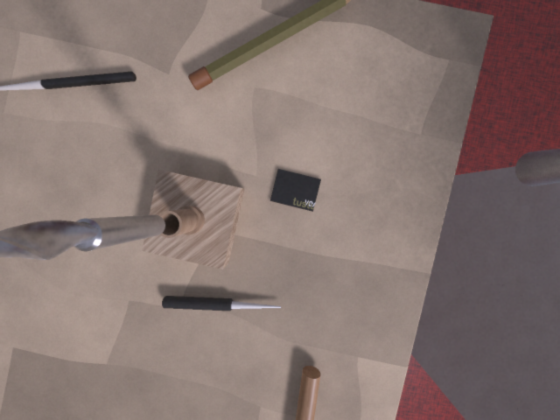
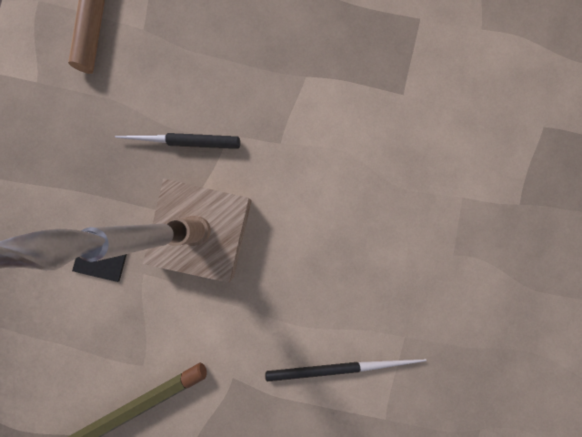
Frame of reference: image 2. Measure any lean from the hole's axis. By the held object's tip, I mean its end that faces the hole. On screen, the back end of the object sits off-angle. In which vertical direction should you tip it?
Up
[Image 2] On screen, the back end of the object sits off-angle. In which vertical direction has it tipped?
Down
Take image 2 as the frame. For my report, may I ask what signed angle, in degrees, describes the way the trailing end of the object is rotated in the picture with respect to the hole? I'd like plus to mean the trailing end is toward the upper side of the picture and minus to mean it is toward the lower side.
-2°
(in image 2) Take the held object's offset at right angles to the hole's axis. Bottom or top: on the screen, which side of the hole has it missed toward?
bottom
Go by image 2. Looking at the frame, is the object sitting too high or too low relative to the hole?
Too low
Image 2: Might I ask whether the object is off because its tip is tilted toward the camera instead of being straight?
Yes
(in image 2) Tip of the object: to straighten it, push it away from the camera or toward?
Away
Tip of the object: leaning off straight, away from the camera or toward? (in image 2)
Toward
